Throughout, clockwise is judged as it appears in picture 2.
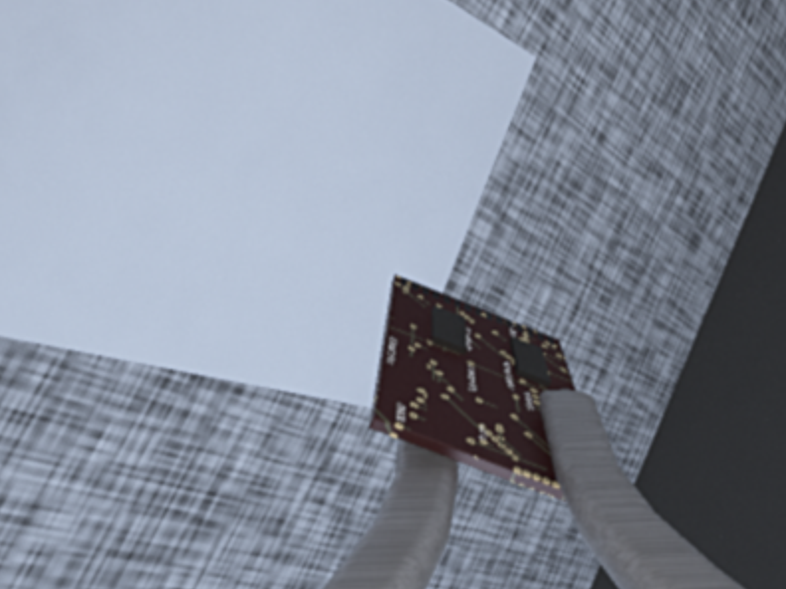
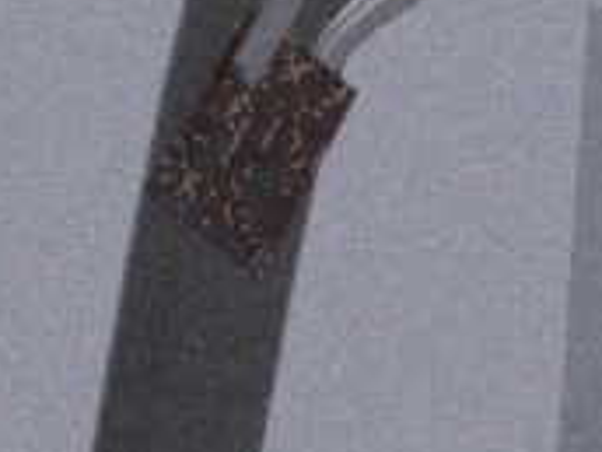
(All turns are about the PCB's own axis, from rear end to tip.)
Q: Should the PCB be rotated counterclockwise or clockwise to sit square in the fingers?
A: clockwise
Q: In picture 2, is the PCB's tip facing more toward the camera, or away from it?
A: toward
